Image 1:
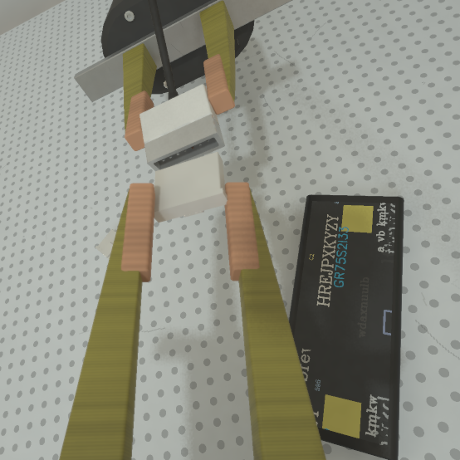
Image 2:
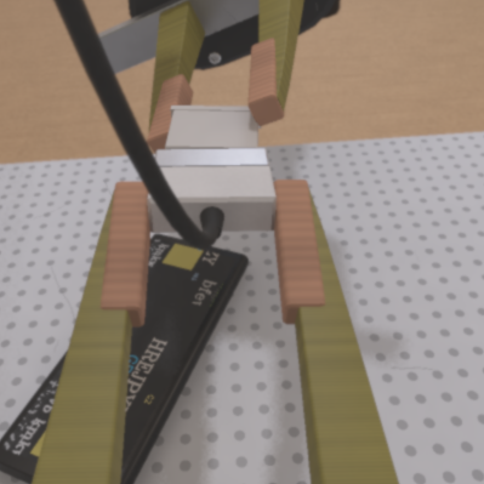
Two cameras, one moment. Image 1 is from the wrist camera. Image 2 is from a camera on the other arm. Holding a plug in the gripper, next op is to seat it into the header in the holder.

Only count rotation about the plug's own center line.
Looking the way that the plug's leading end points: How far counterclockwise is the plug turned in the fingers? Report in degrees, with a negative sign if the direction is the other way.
23.5

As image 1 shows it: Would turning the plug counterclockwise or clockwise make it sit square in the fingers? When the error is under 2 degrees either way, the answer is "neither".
clockwise
